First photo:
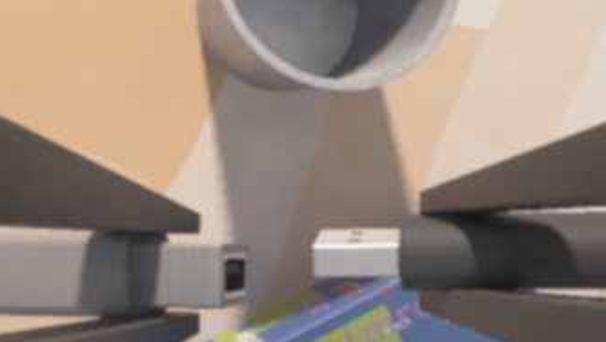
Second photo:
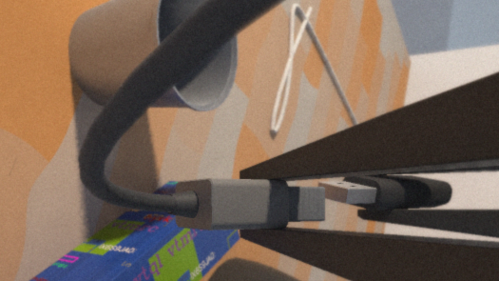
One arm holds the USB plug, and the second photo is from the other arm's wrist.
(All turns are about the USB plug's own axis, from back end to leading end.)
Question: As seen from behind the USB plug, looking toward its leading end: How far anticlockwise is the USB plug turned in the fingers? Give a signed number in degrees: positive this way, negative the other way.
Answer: 12

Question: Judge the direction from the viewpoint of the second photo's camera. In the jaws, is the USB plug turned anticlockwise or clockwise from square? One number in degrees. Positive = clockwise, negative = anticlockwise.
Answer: 12

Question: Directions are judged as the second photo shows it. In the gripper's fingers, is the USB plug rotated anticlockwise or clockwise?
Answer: clockwise

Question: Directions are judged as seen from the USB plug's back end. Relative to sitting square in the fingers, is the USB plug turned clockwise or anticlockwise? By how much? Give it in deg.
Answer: 12° anticlockwise
